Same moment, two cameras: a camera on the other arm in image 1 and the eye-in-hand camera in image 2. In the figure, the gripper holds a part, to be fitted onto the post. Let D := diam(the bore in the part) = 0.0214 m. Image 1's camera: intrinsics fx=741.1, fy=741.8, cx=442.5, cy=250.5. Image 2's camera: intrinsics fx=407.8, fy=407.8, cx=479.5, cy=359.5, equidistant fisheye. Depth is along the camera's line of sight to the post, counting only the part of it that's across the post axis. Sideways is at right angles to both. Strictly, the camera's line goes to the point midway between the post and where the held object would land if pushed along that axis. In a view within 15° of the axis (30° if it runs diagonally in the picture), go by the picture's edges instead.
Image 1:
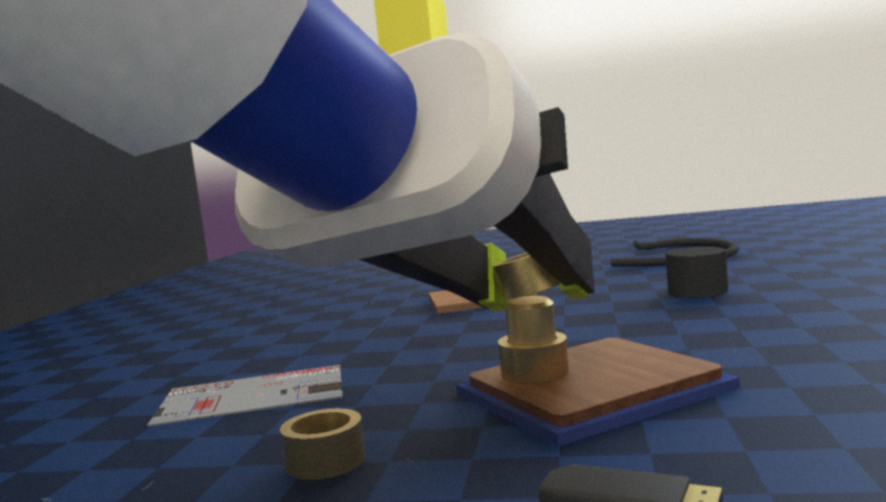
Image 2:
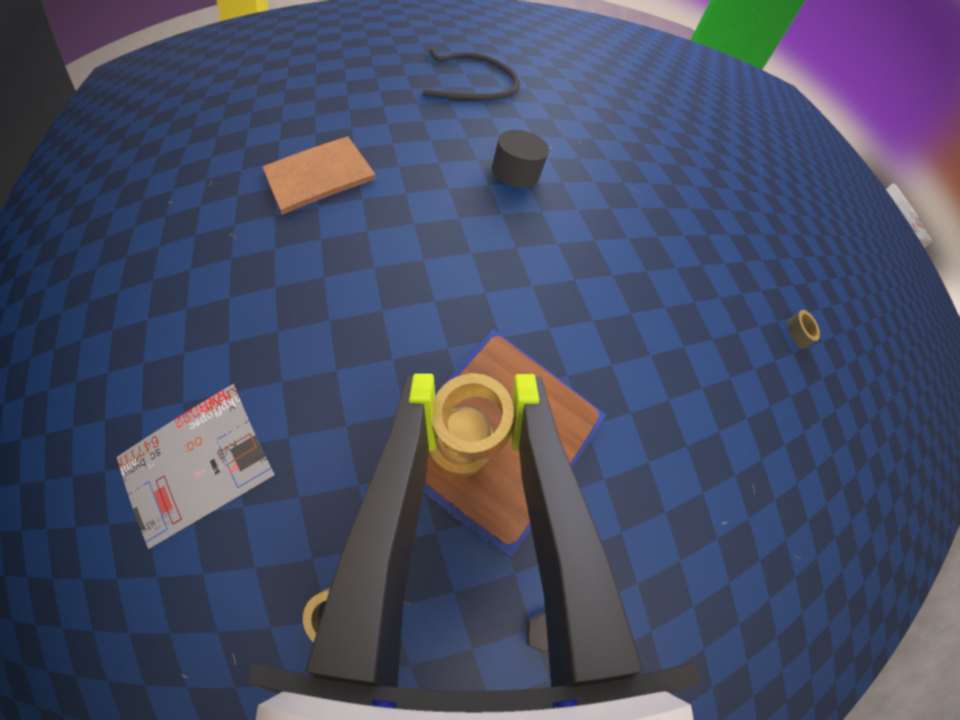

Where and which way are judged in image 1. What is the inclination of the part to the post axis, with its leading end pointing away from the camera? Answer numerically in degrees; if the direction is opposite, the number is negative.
-5

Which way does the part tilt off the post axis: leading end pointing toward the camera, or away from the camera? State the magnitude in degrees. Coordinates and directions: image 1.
toward, 5°

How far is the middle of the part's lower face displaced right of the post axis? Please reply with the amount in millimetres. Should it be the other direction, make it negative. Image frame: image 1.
+3.5

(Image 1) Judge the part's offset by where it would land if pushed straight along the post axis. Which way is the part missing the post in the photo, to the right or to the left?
It's missing it to the right.

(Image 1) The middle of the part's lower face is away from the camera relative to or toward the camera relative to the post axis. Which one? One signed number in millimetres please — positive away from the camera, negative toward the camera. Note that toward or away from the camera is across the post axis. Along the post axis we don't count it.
+0.9

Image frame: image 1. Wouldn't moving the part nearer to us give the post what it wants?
Yes

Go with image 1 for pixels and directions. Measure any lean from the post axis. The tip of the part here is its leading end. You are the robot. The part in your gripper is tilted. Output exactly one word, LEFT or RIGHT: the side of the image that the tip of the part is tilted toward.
RIGHT

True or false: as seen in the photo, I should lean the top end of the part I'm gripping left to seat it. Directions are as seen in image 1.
False
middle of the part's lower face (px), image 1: [535, 289]
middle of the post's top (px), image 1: [528, 300]
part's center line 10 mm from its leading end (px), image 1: [528, 266]
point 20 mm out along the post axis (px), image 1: [524, 253]
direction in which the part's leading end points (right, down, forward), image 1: [0.31, 0.95, 0.02]
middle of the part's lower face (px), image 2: [475, 423]
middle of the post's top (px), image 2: [466, 430]
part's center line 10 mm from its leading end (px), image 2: [473, 415]
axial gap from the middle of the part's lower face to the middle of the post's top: 4.3 mm
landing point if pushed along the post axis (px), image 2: [474, 425]
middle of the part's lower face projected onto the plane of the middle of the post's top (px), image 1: [536, 299]

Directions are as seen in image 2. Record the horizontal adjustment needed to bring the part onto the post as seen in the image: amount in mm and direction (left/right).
1.7 mm left
